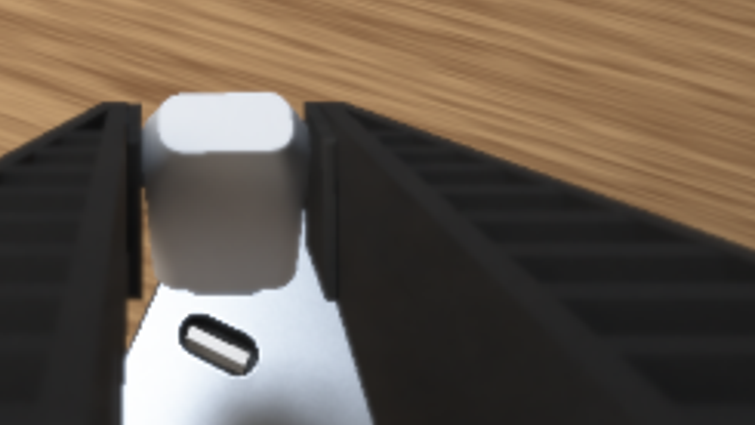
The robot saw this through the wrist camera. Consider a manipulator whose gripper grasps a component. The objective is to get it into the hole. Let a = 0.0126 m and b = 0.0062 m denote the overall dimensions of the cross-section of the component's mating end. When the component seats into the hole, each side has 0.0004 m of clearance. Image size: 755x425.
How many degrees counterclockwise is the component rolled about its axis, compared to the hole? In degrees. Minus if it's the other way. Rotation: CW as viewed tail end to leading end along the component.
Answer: 25.4
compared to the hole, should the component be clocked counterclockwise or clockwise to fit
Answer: clockwise
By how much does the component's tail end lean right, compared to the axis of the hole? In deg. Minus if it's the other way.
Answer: -2.2
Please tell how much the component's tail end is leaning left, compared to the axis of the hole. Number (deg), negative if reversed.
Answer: 2.2
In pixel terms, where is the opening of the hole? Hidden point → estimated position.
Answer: (217, 343)
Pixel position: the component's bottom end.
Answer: (224, 273)
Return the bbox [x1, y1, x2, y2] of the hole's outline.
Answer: [177, 312, 258, 376]
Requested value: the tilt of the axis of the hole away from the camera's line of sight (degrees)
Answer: 16.8
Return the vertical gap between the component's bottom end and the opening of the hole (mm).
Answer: 31
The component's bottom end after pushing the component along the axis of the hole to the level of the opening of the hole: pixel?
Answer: (216, 343)
